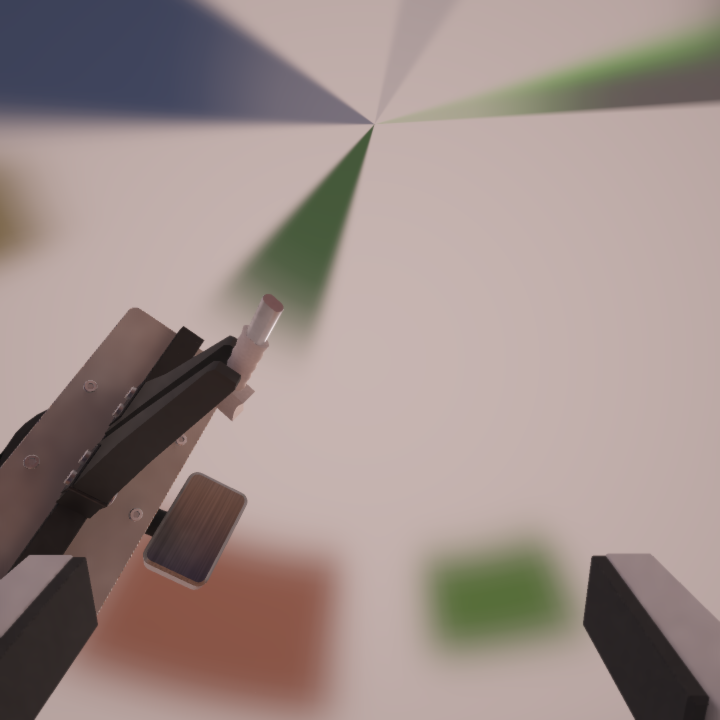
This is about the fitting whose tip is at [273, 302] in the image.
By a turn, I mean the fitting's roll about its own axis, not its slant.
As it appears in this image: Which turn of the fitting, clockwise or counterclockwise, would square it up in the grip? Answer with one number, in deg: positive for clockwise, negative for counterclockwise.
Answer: -16
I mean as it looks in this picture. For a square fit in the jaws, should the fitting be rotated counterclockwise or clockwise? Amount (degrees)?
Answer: Counterclockwise, 16°
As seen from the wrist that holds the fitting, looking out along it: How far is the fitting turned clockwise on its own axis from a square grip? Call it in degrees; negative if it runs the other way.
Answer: -16
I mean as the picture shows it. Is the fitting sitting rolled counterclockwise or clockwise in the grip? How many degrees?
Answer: Clockwise, 16°
